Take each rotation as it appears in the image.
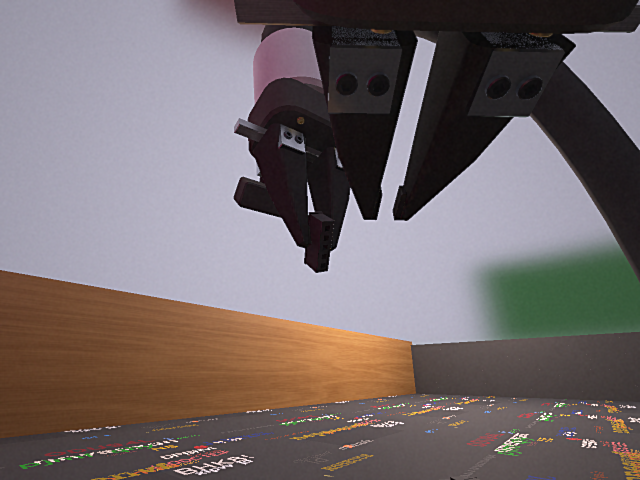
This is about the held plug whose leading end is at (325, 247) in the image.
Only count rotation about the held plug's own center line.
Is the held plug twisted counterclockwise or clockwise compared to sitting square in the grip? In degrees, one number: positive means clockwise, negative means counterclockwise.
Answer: -16
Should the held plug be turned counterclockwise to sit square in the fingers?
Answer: no
